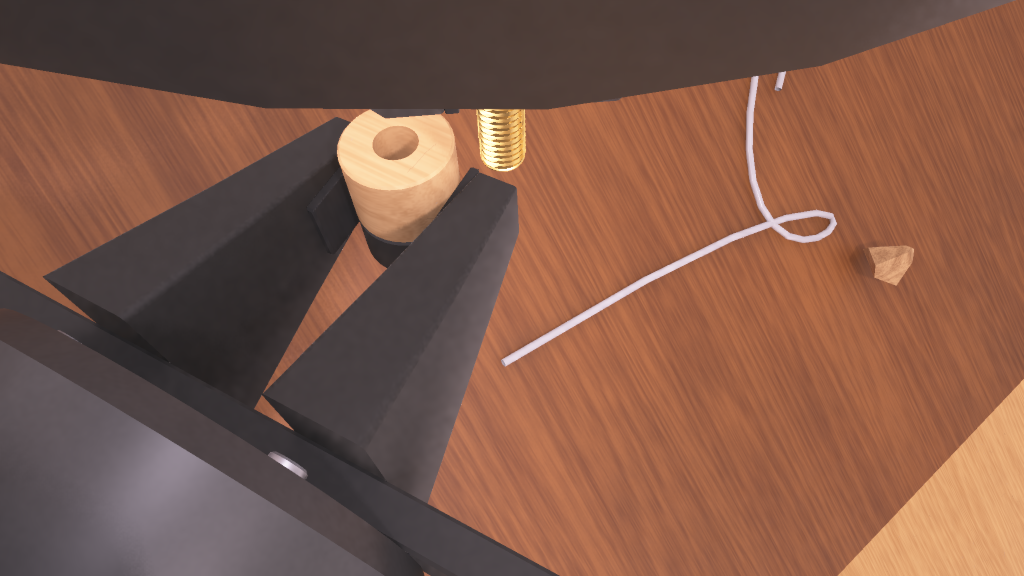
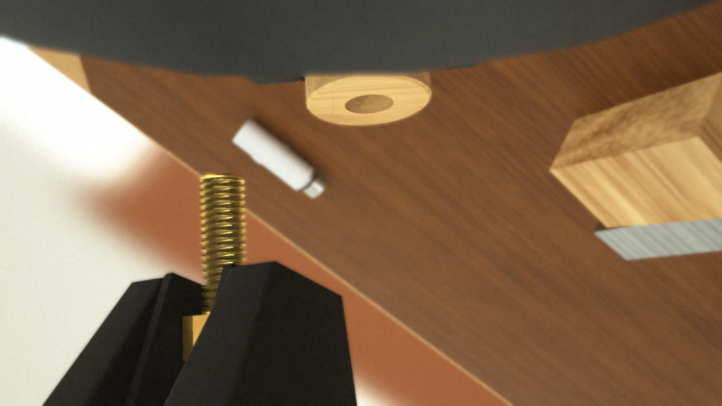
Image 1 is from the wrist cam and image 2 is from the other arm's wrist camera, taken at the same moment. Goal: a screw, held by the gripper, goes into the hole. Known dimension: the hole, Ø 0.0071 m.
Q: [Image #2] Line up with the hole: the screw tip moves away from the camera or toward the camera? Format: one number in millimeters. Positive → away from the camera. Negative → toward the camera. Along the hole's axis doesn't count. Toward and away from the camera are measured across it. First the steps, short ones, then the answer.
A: Image #2: tip at [222, 178], hole at [369, 104]
Image #1: tip at [503, 155], hole at [395, 142]
Let g be the gap along the axis, d the offset away from image #2's camera, and s the offset to the right in image #2
s ≈ -20.9 mm
In image #2 it looks 8.1 mm out along the axis: 0.93 g + 0.37 d + 0.06 s = 8.1
In image #1 it looks 13.2 mm across the axis (right is positive): 0.77 d - 0.64 s = 13.2
Solving: g = 10.1 mm, d = -0.2 mm
Answer: 0.2
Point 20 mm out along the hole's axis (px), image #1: [369, 33]
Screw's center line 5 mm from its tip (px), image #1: [501, 128]
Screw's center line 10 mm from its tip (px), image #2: [223, 252]
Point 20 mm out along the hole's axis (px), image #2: [380, 242]
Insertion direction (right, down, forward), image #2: [-0.07, -0.98, 0.19]
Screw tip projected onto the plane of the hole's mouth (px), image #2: [221, 108]
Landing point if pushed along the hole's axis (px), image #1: [505, 204]

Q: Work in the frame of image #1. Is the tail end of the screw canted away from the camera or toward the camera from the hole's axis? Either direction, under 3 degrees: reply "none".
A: none

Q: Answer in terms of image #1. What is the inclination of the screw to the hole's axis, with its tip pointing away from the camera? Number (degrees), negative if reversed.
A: 0
